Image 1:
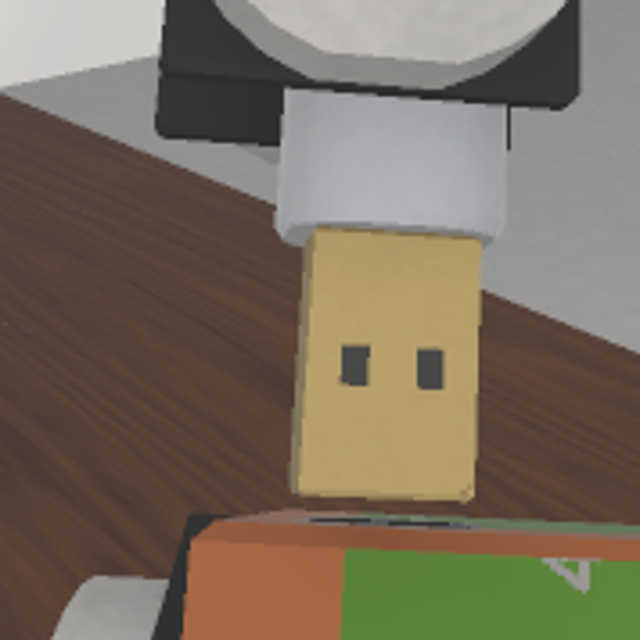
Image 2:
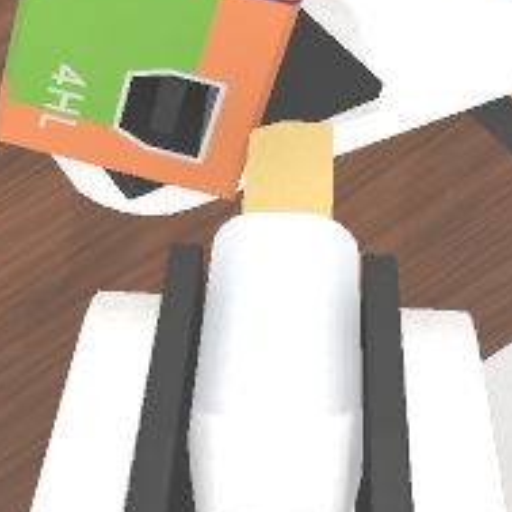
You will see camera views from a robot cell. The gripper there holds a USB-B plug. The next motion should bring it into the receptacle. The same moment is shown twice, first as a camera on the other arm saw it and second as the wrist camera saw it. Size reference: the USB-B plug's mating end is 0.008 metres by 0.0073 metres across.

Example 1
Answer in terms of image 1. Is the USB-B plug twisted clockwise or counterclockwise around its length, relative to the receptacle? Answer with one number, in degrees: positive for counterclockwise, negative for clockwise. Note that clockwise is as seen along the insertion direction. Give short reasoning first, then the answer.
Across its tip, its midline runs from (289, 493) to (457, 499)
Matched to the receptacle, that would run from (290, 492) to (459, 500)
So it's rolled about 15° counterclockwise
So: 15

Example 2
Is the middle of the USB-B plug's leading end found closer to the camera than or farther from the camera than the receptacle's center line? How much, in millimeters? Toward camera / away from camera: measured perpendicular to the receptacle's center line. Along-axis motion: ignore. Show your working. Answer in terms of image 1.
Image 1: tip at (374, 496), receptacle at (392, 523)
Image 2: tip at (290, 154), receptacle at (167, 112)
Let g be the gap along the axis, d the offset away from image 1's camera, and s the offset to the right in image 1
s ≈ -1.0 mm
In image 1 it looks 1.1 mm out along the axis: 1.0 g + 0.04 d = 1.1
In image 2 it looks 11.7 mm across the axis (right is positive): -1.0 d - 0.03 s = 11.7
Solving: g = 1.6 mm, d = -11.7 mm
So: Closer, 11.7 mm

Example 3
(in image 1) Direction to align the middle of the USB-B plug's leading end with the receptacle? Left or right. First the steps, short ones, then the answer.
Tip at (374, 496), receptacle at (392, 523)
Gap along the axis ≈ 1.5 mm
Pushed straight in, it lands at (372, 531)
Its miss has a component of 19.4 px left
Scale that way ≈ 19.86 px/mm
Offset = 19.4 / 19.86 = 1.0 mm
So: Right

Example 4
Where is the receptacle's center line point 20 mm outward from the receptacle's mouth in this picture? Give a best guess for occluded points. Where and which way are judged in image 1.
(408, 158)

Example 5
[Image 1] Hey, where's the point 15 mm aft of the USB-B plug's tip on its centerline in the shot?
(389, 180)

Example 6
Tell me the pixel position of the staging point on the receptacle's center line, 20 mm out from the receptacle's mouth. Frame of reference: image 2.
(130, 291)

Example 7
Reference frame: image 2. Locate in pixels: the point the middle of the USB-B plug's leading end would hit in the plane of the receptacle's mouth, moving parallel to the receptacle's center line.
(291, 143)
